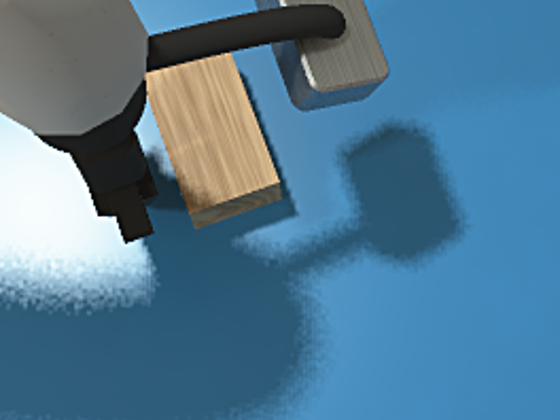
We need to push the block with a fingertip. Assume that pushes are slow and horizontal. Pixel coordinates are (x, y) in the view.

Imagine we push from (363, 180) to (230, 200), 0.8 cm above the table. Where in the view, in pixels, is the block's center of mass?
(210, 136)

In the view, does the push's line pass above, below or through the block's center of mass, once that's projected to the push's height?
Below it

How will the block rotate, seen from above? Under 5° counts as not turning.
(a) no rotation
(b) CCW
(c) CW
c
